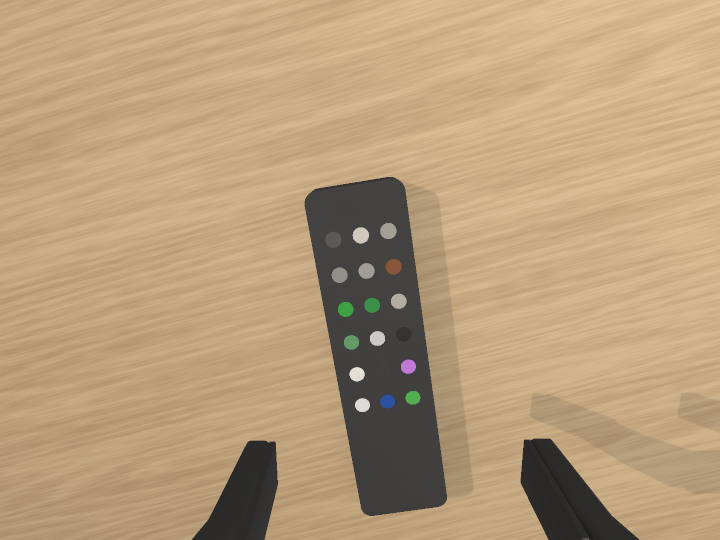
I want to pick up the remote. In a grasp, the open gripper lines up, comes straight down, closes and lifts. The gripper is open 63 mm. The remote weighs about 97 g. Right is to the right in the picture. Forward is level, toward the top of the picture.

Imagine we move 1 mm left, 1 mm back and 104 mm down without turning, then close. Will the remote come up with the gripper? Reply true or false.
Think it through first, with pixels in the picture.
Open fingertips: (310, 325) and (444, 324)
Their height above the table: 9 mm
Way in: clear.
The fingers overlap it by 9 mm from their tips.
Width at the pads: 45 mm
Once gripped, the pads press on it about 10° from head-on.
Weight: about 97 g
Center of mass: (380, 354), 15 mm horizontally from the middle of where it's gripped
The pads can hold that.
Answer: true

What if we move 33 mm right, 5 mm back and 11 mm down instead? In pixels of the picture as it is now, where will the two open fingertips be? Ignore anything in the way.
(402, 455) and (625, 453)

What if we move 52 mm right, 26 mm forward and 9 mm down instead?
(474, 352) and (713, 350)

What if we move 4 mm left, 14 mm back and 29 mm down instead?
(281, 443) and (476, 442)

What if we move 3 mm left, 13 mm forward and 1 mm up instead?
(260, 419) and (513, 417)
